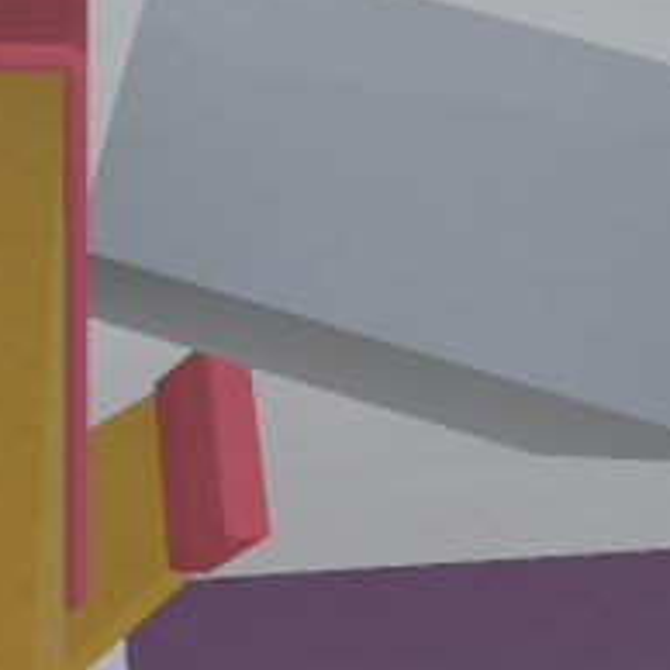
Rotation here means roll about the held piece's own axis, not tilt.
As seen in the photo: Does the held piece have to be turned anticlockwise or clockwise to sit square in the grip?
anticlockwise
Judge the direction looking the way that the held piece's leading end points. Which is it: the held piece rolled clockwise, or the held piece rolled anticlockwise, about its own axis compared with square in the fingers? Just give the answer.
clockwise
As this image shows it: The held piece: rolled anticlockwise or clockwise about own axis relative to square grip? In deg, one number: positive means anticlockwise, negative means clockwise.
-16.3
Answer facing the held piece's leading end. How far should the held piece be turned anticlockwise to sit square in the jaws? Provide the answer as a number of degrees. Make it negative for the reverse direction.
-16.3
